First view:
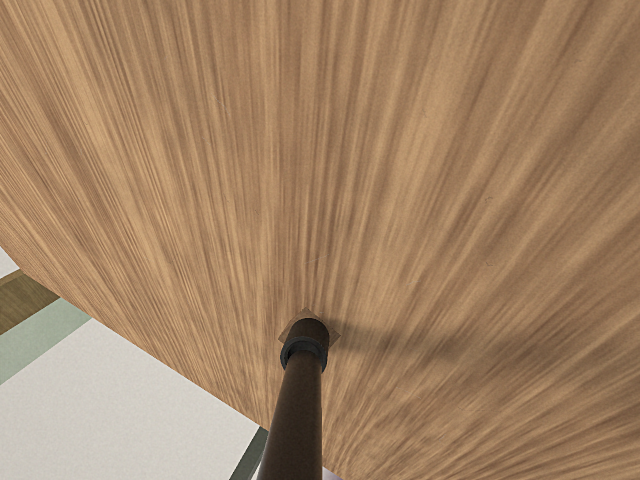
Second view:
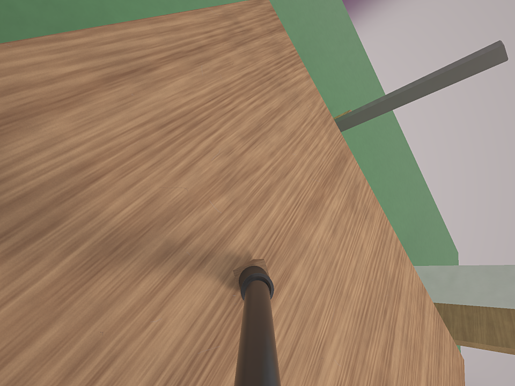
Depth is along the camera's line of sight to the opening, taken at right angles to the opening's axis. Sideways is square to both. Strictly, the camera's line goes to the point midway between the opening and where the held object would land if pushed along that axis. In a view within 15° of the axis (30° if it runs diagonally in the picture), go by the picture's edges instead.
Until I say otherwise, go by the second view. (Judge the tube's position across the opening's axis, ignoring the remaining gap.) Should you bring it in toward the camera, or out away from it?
Out away from it
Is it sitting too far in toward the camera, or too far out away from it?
Too far in toward the camera
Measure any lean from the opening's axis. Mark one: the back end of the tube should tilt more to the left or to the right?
right
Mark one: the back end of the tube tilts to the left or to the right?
left
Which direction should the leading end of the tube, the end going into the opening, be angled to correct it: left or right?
left
